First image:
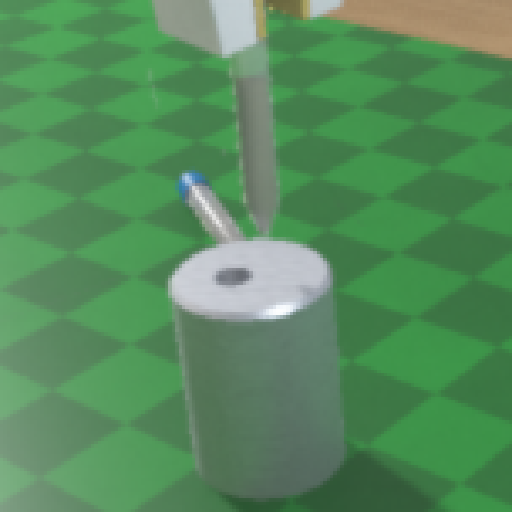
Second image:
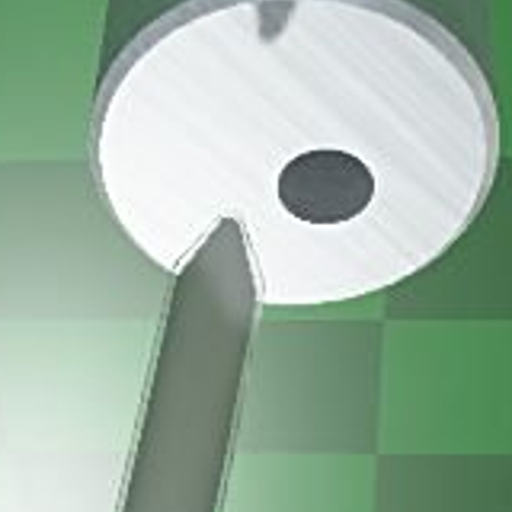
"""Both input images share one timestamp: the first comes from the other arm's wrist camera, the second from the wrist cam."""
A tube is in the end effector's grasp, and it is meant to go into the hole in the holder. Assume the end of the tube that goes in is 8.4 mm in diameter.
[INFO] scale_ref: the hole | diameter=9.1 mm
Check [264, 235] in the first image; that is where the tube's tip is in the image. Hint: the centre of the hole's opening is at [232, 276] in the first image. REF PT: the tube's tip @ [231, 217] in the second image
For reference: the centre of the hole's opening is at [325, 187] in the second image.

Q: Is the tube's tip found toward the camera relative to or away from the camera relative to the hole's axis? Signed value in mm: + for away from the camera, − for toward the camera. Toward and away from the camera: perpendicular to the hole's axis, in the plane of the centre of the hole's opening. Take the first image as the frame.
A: 3.4

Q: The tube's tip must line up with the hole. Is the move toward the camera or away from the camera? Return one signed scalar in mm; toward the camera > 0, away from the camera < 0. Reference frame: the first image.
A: 3.4

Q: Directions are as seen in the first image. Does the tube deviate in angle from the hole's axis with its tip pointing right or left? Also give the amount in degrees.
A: Left, 1°

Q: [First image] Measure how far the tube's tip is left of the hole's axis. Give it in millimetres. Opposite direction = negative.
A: -8.3

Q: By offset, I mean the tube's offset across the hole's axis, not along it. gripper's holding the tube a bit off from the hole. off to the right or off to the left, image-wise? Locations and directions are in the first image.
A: to the right

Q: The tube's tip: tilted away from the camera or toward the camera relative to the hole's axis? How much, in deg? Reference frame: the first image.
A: Toward, 9°

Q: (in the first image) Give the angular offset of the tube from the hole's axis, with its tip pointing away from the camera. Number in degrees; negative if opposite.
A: -9
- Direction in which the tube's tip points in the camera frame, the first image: [0.04, 0.88, 0.47]
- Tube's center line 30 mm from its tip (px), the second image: [172, 494]
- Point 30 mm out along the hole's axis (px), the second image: [321, 428]
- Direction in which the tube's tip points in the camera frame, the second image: [0.18, -0.84, 0.52]
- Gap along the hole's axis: 8.0 mm
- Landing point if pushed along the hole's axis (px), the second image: [235, 159]
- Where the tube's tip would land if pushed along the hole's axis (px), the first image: [267, 266]

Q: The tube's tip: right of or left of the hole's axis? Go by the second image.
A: Left
